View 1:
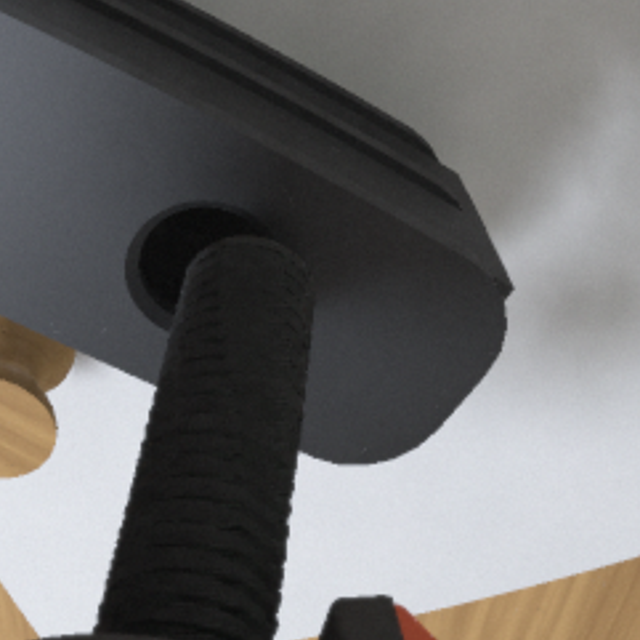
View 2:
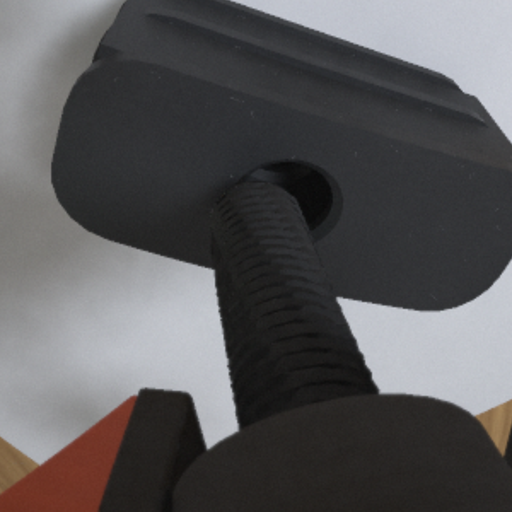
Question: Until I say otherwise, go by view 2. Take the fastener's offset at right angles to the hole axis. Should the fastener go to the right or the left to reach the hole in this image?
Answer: The right

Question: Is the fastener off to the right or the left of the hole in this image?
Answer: The left

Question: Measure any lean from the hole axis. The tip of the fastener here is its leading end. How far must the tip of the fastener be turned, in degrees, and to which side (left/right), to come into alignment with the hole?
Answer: 6 degrees, right

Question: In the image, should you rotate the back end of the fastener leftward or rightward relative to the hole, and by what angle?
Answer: Leftward, 6°

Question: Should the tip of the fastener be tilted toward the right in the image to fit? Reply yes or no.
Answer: yes

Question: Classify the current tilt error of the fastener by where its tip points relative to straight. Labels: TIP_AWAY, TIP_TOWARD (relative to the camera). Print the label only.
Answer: TIP_AWAY

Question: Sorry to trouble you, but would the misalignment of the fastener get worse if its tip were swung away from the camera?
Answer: Yes

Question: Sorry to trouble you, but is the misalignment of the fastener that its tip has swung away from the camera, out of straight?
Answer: Yes
